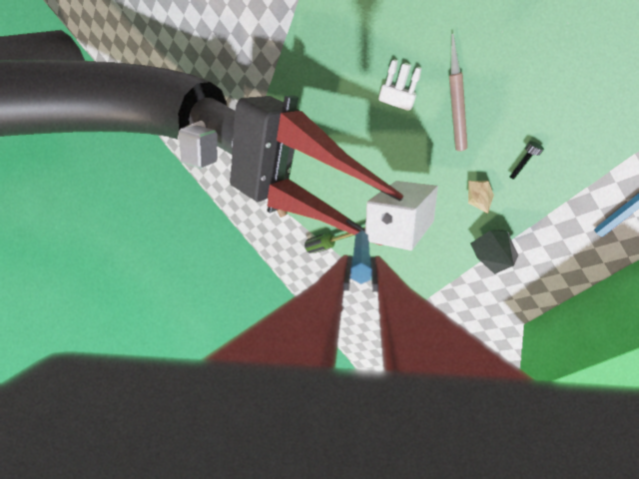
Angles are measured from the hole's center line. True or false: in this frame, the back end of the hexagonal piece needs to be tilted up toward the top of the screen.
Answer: False

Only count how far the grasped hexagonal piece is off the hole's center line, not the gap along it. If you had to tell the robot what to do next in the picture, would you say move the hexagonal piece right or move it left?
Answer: I'd say move it left.

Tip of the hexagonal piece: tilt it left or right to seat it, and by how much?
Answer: Right by 23°

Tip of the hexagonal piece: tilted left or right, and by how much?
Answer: Left by 23°

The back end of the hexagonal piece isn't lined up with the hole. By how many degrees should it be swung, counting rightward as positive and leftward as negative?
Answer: -23°

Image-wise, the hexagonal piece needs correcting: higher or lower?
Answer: Lower

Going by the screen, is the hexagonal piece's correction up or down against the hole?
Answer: The correction is down on the screen.
